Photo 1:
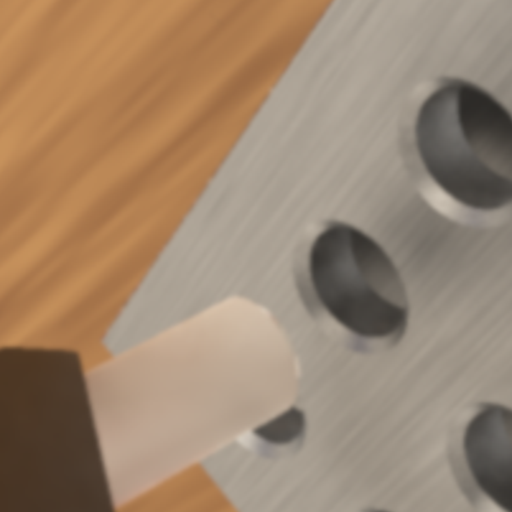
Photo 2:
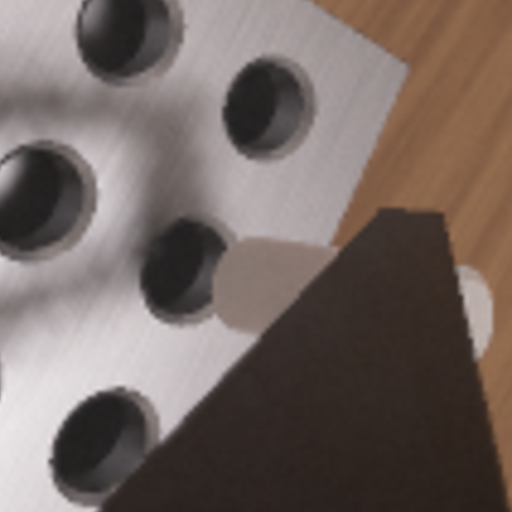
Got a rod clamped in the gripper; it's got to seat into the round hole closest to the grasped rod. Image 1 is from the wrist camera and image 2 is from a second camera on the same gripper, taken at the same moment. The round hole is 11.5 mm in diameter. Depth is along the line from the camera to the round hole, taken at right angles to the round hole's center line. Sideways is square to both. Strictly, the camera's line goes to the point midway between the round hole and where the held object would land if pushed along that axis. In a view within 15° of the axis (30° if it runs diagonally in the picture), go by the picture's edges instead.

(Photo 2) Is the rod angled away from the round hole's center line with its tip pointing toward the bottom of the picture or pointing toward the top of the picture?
down

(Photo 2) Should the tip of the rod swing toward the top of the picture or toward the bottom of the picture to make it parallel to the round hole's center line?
up

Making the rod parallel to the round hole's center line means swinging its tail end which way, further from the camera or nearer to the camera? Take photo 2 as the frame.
nearer
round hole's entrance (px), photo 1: (348, 287)
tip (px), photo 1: (267, 348)
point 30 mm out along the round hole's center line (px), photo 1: (125, 439)
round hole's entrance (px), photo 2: (192, 270)
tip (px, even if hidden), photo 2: (242, 282)
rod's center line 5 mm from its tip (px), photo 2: (270, 287)
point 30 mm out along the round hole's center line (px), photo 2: (331, 325)
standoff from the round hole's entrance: 12 mm
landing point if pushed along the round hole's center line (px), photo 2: (193, 263)
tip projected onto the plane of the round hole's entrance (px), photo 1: (346, 294)
